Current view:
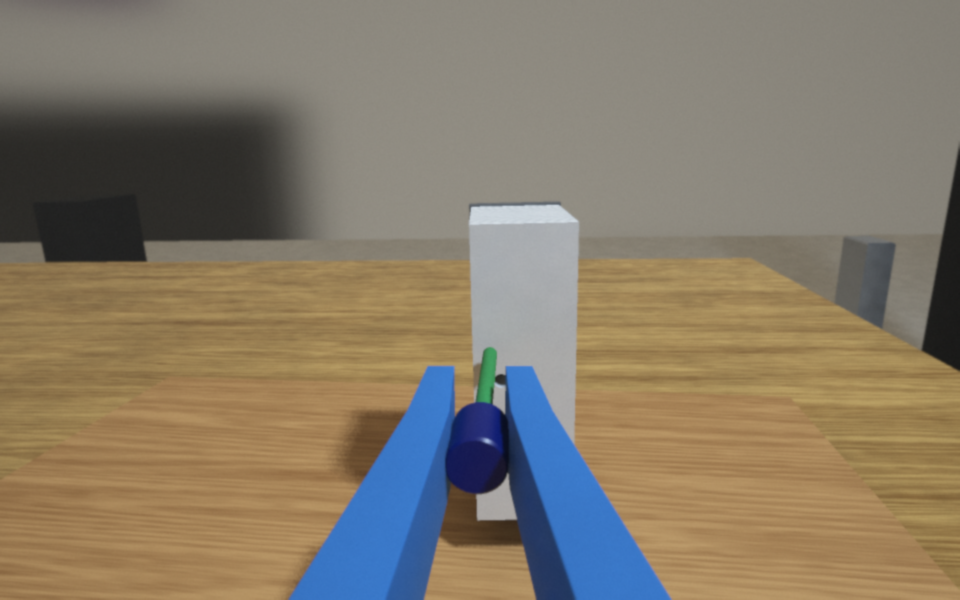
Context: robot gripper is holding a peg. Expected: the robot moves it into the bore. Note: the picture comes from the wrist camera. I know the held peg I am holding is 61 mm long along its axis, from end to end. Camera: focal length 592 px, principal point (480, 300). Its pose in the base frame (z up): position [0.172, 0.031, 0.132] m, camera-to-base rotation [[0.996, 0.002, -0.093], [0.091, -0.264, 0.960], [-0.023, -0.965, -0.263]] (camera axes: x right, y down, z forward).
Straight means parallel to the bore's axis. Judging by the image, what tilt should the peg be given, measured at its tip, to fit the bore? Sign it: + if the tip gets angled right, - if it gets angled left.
-3°

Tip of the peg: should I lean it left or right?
Left.

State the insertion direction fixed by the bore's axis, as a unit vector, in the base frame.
[-0.09, 1.00, 0.00]

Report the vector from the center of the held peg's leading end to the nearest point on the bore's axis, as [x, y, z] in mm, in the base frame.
[3.1, 0.3, -9.9]

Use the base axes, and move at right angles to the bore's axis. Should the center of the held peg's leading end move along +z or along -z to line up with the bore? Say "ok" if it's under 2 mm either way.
-z

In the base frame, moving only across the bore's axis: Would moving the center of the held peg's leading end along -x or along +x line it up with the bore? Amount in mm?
3.1 mm +x

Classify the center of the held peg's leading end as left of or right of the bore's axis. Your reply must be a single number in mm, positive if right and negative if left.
-2.7

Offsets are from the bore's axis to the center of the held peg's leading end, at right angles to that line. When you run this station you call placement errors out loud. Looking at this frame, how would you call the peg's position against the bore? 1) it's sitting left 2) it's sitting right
1

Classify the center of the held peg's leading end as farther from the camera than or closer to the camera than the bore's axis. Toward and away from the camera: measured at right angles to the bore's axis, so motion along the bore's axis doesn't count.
Closer

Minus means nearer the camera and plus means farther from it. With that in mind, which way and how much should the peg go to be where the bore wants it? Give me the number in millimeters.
+10.0 mm

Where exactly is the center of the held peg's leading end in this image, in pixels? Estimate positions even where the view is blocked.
(490, 353)

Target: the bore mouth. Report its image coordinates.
(501, 380)

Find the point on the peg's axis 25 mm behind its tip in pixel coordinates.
(485, 388)

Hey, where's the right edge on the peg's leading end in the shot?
(495, 353)

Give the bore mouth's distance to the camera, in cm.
17.6 cm

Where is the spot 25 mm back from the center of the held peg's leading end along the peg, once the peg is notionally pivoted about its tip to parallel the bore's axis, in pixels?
(491, 389)

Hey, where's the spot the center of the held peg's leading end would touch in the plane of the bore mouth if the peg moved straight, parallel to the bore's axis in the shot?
(489, 349)
